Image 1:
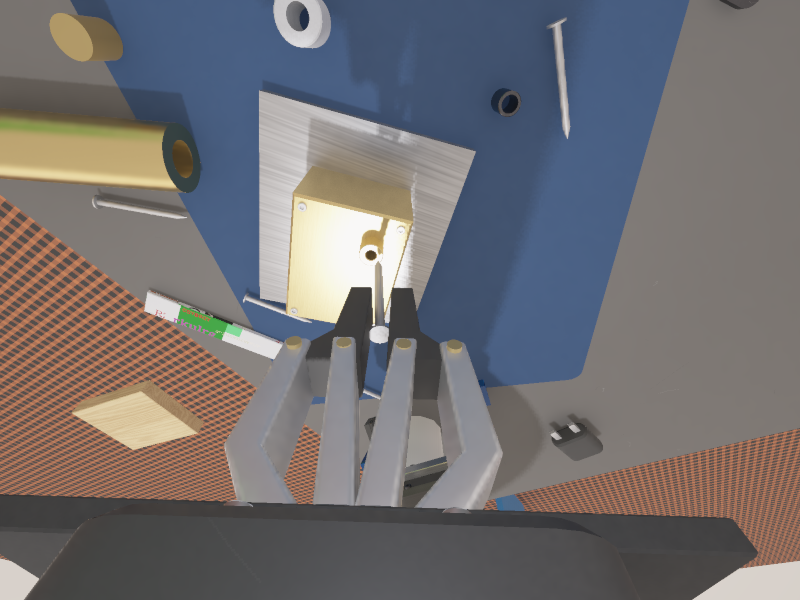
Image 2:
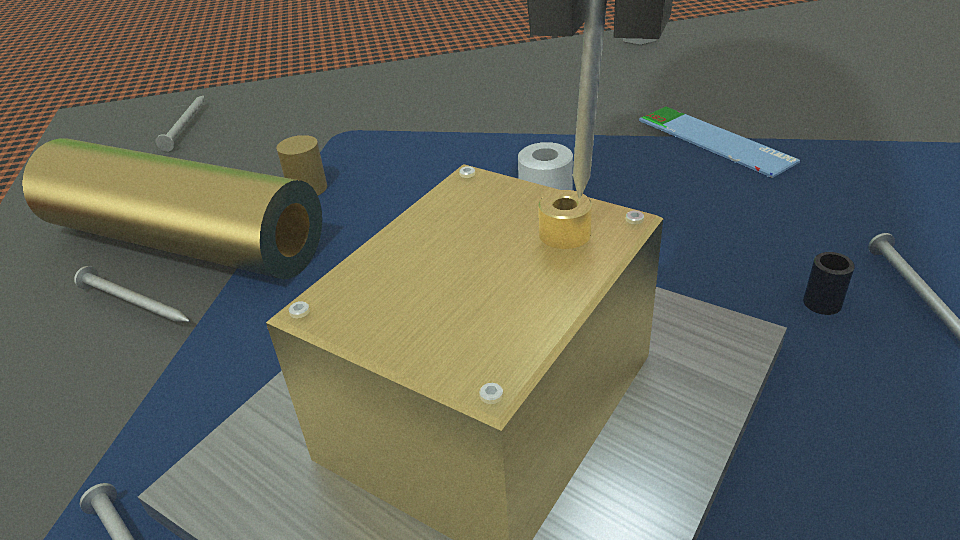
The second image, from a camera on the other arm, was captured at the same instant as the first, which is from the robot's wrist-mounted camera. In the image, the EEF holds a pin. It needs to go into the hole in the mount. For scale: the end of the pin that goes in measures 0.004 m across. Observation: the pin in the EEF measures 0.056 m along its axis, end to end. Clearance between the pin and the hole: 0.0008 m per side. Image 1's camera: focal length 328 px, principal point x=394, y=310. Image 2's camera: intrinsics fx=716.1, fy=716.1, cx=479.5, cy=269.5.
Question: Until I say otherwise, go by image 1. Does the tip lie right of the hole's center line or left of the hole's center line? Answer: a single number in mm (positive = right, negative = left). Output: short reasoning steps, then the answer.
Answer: Tip at x=378, y=261, hole at x=370, y=255
Gap along the axis ≈ 3.0 mm
Pushed straight in, it lands at x=378, y=258
Its miss has a component of 7.7 px right
Scale that way ≈ 1.93 px/mm
Offset = 7.7 / 1.93 = 4.0 mm
Answer: 4.0
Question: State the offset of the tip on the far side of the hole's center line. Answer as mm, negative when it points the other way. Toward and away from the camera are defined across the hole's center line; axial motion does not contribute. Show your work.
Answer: Image 1: tip at x=378, y=261, hole at x=370, y=255
Image 2: tip at x=579, y=197, hole at x=565, y=202
Let g be the gap along the axis, d the offset away from image 1's camera, and s the offset to the right in image 1
s ≈ 4.0 mm
In image 1 it looks 2.3 mm out along the axis: 0.48 g + 0.88 d - 0.02 s = 2.3
In image 2 it looks 1.2 mm out along the axis: 0.84 g - 0.5 d - 0.19 s = 1.2
Solving: g = 3.0 mm, d = 1.1 mm
Answer: 1.1
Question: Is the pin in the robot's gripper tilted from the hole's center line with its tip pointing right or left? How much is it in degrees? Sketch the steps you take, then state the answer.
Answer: Tip at x=378, y=261
50 mm back along its center line: x=379, y=324
If it were straight, that would be at x=372, y=324
The difference has a component of 7.0 px right
At about 2.53 px/mm, that's 7.0 / 2.53 = 2.8 mm
Its rear end leans asin(2.8 / 50) = 3° that way, so its tip points left
Answer: Left, 3°
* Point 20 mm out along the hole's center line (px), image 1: x=368, y=276
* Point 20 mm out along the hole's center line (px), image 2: x=565, y=126
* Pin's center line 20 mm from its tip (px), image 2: x=586, y=119
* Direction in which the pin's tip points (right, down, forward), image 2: [0.01, 0.78, 0.63]
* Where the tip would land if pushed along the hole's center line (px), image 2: x=579, y=208
